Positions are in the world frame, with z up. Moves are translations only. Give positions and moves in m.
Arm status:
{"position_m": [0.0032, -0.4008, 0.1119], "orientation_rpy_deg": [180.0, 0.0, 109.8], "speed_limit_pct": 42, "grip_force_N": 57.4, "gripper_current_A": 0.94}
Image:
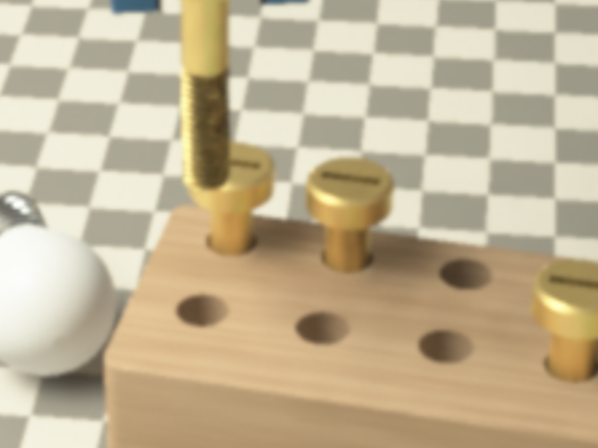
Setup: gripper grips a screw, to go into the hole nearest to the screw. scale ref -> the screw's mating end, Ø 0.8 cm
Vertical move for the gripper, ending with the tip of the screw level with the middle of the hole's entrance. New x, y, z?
[0.0032, -0.4008, 0.0842]
